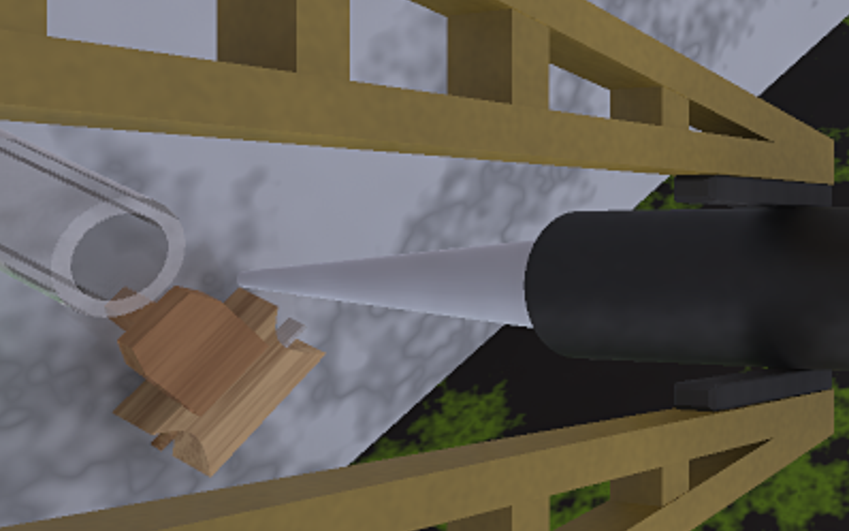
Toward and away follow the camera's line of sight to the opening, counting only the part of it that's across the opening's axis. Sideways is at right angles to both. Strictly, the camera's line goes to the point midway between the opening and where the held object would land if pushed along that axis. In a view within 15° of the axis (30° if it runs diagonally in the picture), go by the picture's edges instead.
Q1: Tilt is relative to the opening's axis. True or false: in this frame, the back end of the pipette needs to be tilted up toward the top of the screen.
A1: False

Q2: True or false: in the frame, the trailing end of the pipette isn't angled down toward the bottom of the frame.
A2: True

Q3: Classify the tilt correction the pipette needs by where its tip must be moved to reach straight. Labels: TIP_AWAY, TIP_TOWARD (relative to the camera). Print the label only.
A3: TIP_TOWARD

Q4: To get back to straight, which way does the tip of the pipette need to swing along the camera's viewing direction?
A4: Toward the camera

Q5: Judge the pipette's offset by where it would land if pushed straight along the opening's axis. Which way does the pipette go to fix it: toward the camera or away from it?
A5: Toward the camera, 8 mm.

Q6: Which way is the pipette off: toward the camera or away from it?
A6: Away from the camera, 8 mm.

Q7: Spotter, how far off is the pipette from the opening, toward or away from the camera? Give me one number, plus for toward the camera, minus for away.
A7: -8 mm

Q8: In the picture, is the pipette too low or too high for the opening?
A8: It's too high in the picture.
